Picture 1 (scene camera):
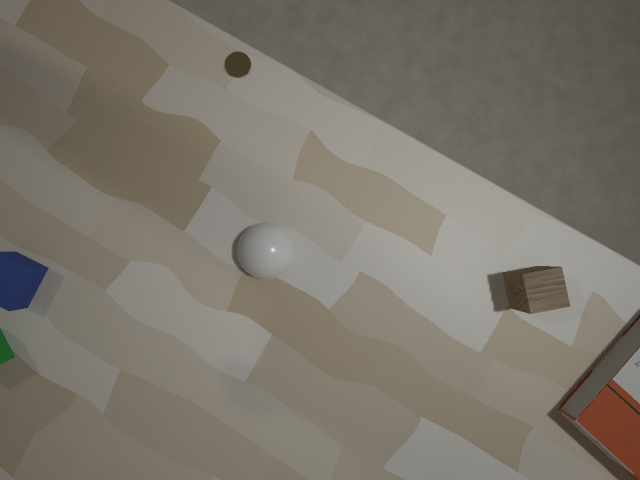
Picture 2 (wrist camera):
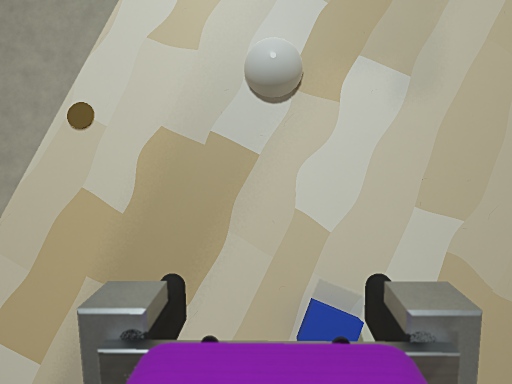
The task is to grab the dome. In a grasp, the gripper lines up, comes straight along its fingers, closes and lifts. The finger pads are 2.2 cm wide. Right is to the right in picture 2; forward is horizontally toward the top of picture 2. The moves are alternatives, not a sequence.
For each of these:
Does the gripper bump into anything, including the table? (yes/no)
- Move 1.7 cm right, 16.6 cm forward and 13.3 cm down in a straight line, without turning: no
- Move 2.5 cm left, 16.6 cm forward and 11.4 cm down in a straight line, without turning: no
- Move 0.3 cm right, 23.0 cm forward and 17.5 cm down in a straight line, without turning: yes
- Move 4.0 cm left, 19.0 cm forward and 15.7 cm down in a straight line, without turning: yes
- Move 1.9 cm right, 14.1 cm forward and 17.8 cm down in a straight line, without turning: yes
